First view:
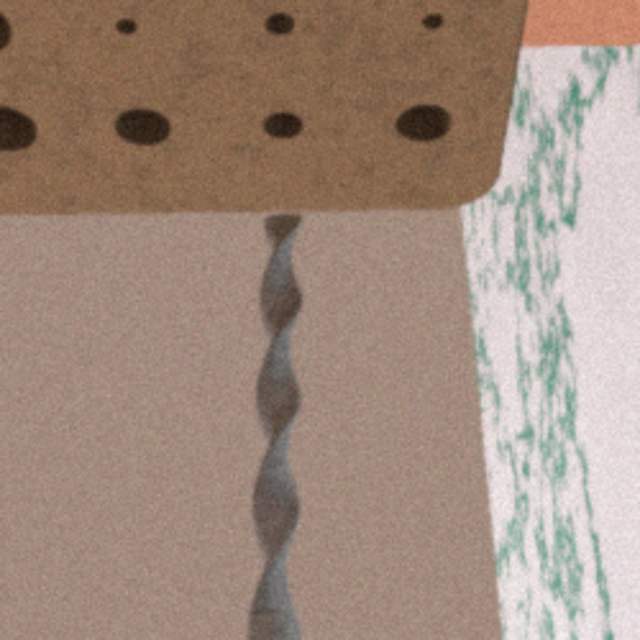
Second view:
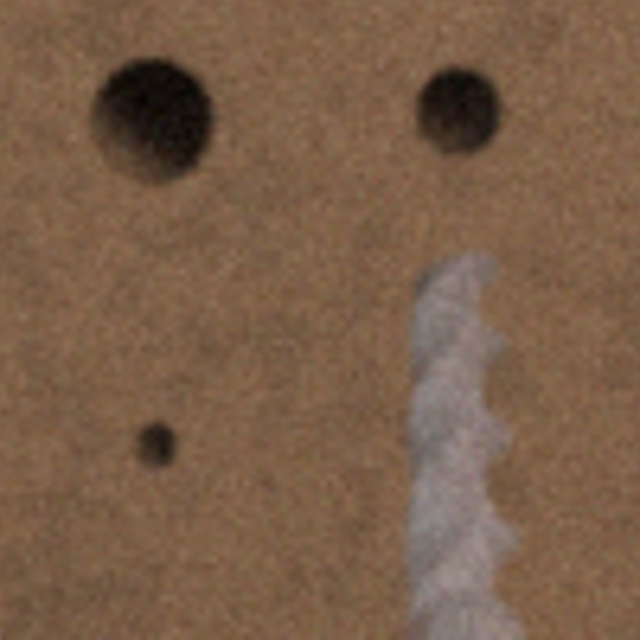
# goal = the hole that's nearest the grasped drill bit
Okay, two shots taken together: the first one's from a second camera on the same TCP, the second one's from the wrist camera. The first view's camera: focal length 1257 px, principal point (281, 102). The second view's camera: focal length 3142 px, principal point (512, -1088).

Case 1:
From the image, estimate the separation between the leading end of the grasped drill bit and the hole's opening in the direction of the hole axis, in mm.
14.0

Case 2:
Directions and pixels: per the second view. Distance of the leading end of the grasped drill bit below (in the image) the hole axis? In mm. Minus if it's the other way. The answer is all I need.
3.4

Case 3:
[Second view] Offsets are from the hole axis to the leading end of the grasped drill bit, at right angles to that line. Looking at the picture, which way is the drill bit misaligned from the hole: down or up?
Down

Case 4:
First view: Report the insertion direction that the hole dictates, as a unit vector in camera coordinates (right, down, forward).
[0.00, -0.74, 0.67]

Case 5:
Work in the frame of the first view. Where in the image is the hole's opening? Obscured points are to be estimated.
(283, 125)

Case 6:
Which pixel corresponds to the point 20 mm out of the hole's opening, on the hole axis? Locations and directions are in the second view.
(453, 229)

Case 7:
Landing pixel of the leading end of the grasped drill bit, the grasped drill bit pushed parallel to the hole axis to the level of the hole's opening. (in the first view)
(283, 102)

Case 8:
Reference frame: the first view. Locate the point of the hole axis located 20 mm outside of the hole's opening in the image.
(283, 297)

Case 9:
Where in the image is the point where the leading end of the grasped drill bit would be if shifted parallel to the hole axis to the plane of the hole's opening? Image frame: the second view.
(458, 190)

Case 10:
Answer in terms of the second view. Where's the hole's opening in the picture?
(458, 112)

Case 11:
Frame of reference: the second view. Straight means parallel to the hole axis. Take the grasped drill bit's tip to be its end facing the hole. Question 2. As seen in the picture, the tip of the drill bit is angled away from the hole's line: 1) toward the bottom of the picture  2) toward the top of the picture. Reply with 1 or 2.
2

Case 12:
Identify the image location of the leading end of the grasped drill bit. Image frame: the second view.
(455, 277)

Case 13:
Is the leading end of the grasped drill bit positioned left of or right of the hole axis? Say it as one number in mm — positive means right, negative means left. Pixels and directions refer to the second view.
0.0

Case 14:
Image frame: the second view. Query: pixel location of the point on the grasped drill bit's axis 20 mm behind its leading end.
(459, 459)

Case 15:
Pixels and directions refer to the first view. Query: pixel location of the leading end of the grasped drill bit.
(282, 219)

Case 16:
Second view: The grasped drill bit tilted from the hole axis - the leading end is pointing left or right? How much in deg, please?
1.0 deg left

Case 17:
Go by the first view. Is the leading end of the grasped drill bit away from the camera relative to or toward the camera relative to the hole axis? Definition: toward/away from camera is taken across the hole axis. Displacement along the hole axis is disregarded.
toward
